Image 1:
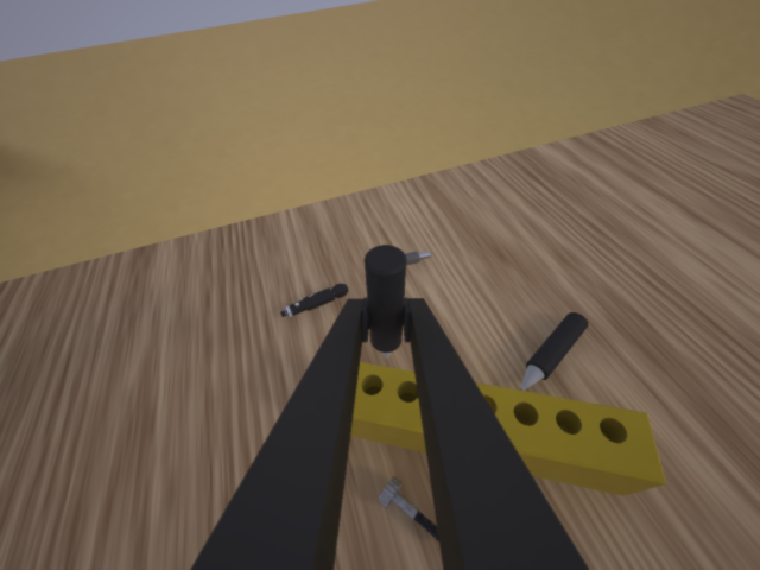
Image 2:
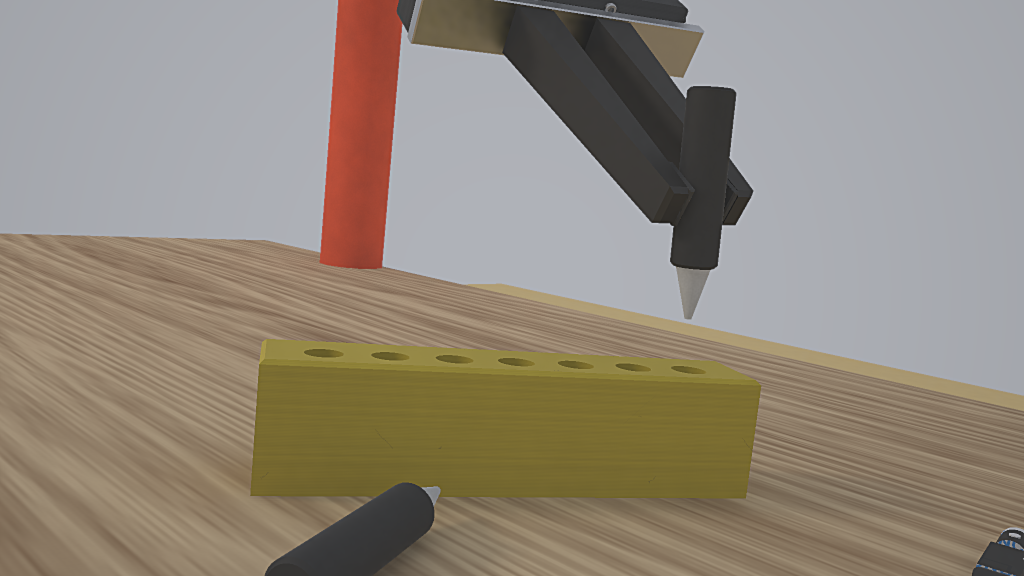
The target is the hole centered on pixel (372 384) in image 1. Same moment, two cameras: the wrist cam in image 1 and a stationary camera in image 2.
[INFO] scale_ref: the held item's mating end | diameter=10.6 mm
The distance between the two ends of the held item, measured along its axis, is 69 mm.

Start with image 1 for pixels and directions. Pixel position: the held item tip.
(386, 356)
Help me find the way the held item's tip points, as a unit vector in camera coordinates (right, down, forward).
[0.02, 0.64, 0.76]
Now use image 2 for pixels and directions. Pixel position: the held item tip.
(687, 318)
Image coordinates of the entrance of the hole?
(688, 370)
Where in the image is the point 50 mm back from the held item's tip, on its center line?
(705, 153)
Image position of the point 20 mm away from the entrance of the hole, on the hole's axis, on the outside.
(696, 308)
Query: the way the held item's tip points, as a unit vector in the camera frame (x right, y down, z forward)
[-0.07, 0.99, 0.15]
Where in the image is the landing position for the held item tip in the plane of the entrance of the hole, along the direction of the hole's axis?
(680, 375)
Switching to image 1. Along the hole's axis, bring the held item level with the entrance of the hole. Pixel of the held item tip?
(387, 372)
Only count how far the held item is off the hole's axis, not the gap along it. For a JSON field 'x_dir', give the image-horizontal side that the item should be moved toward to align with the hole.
left
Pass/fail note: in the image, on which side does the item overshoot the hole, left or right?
Right
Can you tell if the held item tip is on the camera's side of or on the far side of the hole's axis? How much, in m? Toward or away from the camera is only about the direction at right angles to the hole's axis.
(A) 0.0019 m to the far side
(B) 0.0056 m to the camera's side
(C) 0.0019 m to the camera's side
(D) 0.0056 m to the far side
D
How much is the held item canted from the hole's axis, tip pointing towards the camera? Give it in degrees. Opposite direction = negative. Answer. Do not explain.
1
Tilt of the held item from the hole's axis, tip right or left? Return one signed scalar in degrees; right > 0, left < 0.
-3
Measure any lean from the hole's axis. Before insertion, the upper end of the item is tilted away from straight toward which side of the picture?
Right
